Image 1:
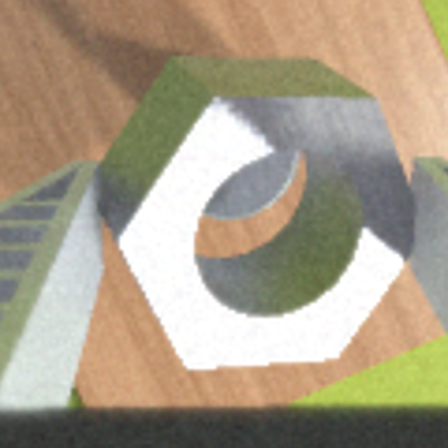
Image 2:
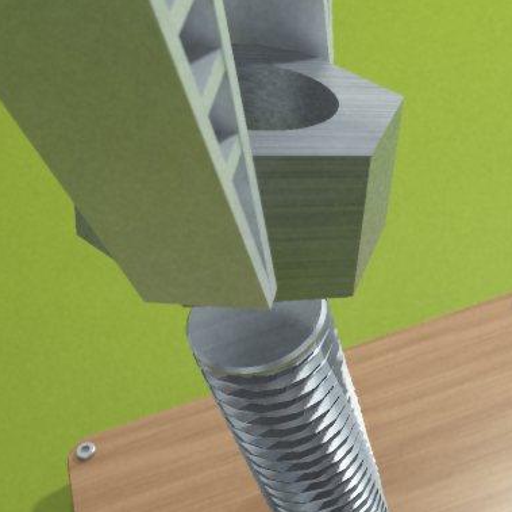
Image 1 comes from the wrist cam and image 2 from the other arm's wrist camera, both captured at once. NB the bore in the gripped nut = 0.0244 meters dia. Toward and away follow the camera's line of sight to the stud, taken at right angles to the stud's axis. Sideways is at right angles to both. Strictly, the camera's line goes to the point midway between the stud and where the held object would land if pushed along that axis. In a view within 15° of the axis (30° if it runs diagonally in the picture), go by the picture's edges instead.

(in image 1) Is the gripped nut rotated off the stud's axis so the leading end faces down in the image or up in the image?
up
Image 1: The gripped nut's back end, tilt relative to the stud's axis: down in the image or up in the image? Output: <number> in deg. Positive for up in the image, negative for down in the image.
-13.0
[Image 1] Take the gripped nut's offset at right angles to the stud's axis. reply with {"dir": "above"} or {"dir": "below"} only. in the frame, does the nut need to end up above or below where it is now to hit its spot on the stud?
{"dir": "above"}
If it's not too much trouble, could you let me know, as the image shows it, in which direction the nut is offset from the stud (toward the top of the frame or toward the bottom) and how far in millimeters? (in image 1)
Toward the bottom of the frame, 2.7 mm
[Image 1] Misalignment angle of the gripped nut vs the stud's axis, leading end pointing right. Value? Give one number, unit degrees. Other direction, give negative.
-18.5
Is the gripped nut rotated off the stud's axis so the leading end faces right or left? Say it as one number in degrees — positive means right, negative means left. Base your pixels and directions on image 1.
-18.5
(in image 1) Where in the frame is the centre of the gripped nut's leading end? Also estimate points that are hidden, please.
(229, 183)
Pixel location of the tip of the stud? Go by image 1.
(228, 151)
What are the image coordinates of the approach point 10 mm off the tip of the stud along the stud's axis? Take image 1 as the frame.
(229, 158)
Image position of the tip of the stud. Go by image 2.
(254, 313)
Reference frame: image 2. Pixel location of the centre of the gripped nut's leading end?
(240, 231)
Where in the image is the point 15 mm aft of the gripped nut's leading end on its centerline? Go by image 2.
(244, 132)
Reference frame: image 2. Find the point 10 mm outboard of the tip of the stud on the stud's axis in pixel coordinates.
(238, 270)
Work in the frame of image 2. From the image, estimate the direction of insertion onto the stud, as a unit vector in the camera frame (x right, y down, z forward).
[0.10, 0.59, 0.80]
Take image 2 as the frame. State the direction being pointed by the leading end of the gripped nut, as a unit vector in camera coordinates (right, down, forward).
[-0.16, 0.79, 0.59]
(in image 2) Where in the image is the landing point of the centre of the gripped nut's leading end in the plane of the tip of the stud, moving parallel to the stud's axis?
(271, 313)
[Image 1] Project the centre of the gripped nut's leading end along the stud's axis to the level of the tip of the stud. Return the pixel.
(228, 167)
